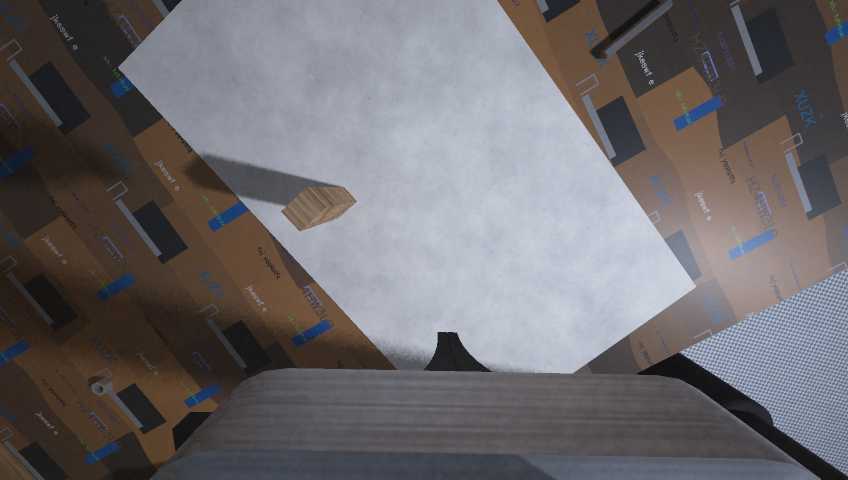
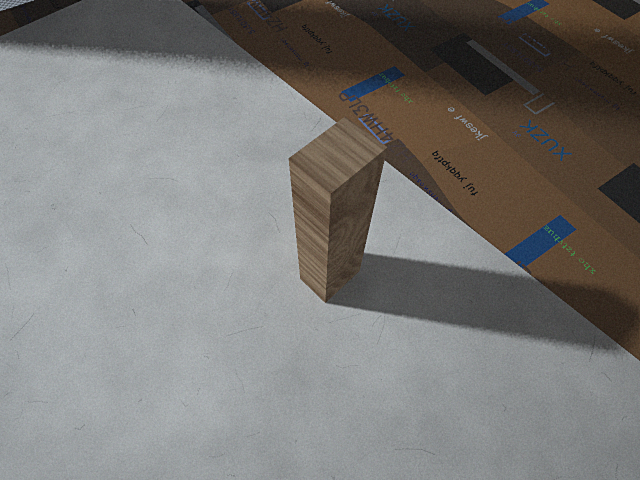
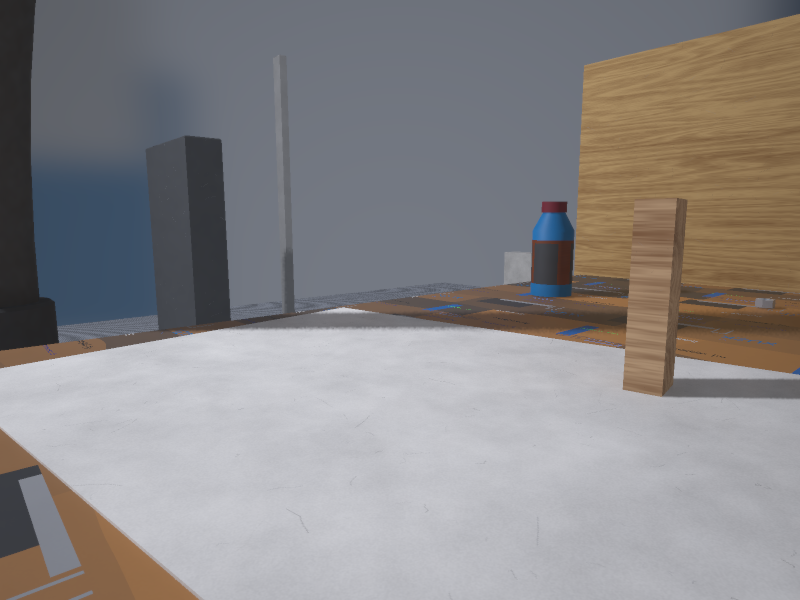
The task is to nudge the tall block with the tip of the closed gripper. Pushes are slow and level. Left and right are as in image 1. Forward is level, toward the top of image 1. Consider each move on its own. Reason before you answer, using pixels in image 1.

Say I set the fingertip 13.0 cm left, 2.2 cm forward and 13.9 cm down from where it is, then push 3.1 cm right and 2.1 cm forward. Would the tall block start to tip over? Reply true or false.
Center of mass: (326, 205)
Path: (278, 232) to (313, 208)
The push is 8.0 cm up, and the edge of the base is 1.4 cm past the center of mass.
Tipping takes table friction over about 0.2, and most tables have more.
Answer: true

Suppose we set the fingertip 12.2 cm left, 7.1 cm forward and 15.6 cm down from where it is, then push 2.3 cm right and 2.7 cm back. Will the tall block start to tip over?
Center of mass: (326, 205)
Path: (292, 174) to (321, 205)
The push is 6.4 cm up, and the edge of the base is 1.0 cm past the center of mass.
Tipping takes table friction over about 0.2, and most tables have more.
Answer: Yes.
